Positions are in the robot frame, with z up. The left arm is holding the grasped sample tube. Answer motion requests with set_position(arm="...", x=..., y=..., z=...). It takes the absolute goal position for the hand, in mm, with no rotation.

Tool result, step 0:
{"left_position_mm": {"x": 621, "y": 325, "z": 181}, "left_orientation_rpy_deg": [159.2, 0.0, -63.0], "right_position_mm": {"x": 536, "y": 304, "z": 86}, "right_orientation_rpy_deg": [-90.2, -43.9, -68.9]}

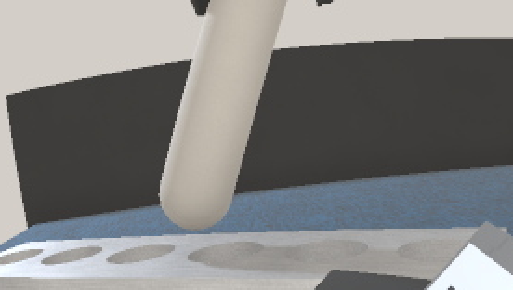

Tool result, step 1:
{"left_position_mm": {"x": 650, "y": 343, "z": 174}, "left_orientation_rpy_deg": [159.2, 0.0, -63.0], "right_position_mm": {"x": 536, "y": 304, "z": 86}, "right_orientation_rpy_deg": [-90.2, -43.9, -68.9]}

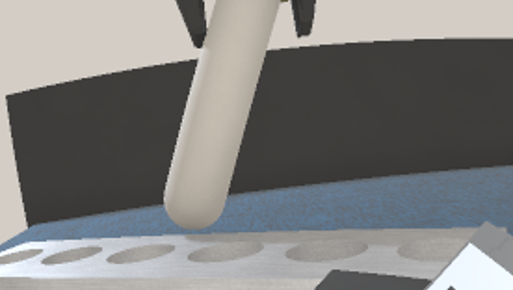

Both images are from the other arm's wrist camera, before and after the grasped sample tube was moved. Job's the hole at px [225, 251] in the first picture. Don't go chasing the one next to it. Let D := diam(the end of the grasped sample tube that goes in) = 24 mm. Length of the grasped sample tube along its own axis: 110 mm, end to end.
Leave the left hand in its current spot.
set_position(arm="left", x=650, y=343, z=174)
